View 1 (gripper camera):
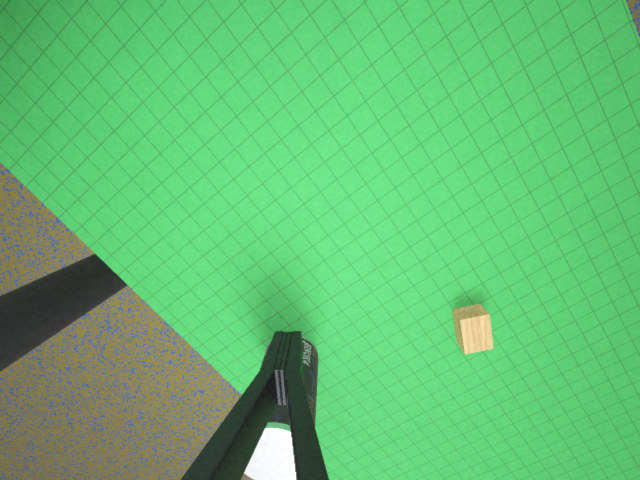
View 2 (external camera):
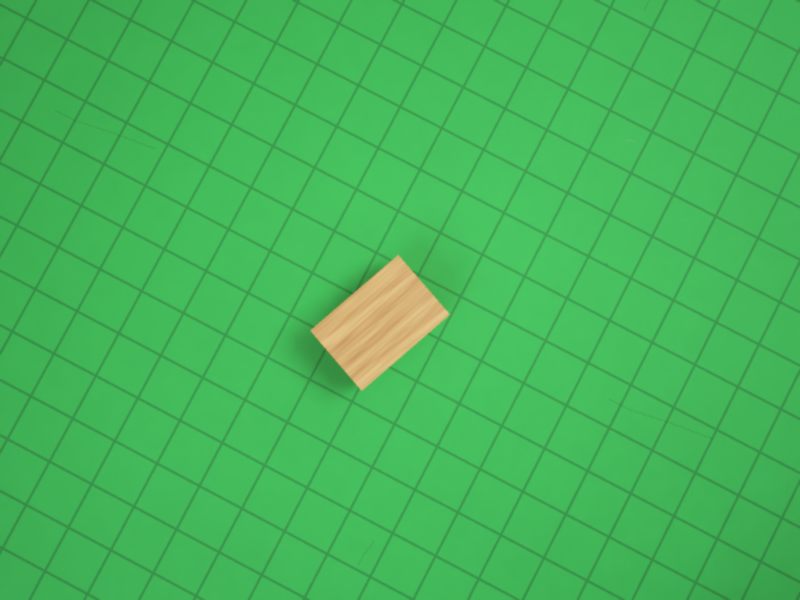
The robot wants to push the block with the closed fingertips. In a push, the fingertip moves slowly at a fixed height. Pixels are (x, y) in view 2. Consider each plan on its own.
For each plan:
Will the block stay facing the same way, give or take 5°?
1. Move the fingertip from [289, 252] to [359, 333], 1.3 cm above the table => No
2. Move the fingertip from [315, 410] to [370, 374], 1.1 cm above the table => No
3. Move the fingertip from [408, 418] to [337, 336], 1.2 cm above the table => No
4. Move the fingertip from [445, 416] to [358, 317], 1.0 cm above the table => No
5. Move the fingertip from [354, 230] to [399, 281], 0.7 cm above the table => No
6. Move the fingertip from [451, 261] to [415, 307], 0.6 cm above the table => No
